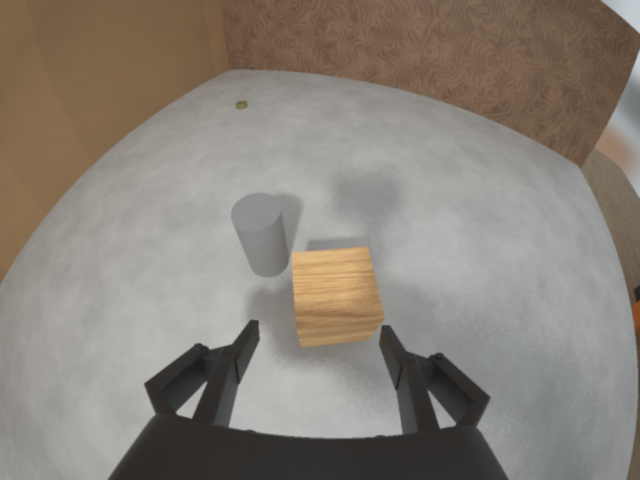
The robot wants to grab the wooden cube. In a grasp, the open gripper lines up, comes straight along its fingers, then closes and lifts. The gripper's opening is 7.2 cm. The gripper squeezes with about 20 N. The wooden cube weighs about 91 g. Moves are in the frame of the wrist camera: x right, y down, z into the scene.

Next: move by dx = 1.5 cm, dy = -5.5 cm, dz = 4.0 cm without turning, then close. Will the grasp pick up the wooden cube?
No.
